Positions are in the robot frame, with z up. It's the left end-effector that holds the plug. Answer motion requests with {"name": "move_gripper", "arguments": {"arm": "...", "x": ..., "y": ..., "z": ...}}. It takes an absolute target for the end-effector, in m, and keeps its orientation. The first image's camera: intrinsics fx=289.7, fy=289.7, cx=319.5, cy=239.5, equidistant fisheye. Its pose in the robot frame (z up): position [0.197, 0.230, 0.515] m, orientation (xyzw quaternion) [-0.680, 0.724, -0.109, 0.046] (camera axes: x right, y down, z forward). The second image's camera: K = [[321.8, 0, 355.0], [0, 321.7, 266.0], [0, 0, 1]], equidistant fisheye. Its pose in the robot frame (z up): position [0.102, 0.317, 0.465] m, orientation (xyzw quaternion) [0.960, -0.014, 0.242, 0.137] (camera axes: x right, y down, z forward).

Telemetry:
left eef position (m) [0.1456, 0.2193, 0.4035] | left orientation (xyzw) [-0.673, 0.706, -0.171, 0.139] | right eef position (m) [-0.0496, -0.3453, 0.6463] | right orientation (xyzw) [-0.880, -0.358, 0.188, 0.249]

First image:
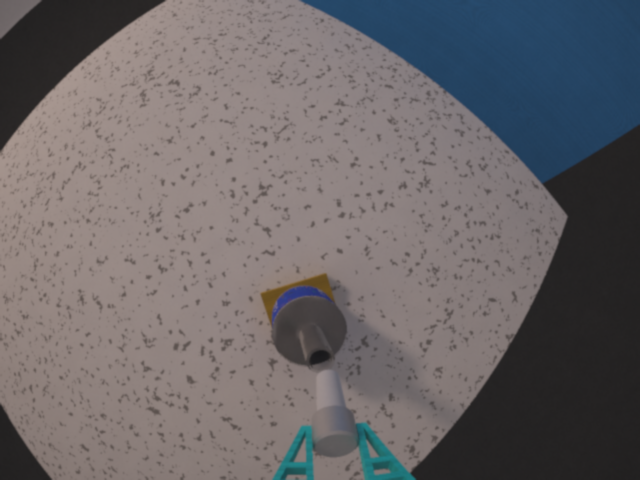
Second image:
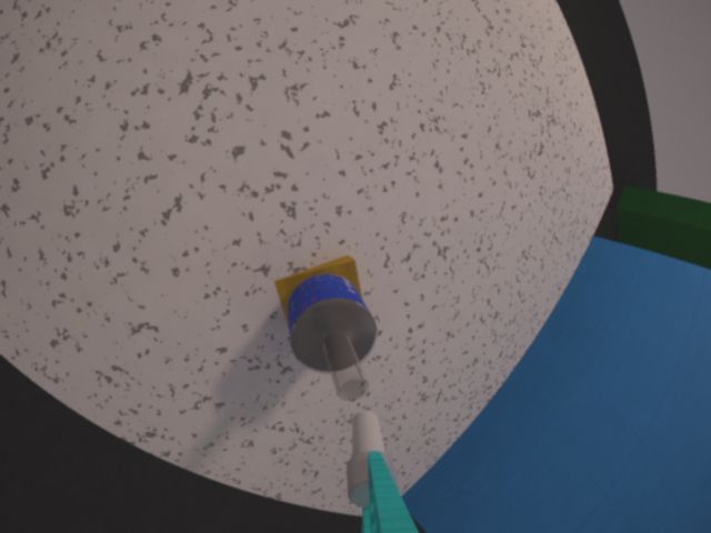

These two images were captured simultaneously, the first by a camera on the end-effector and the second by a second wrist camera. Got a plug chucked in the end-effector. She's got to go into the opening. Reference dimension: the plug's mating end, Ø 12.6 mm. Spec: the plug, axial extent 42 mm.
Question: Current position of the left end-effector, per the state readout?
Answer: [0.1456, 0.2193, 0.4035]
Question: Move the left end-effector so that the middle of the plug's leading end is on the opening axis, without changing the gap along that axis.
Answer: {"name": "move_gripper", "arguments": {"arm": "left", "x": 0.1455, "y": 0.2193, "z": 0.4035}}
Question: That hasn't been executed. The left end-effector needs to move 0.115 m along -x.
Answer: {"name": "move_gripper", "arguments": {"arm": "left", "x": 0.0306, "y": 0.2193, "z": 0.4035}}
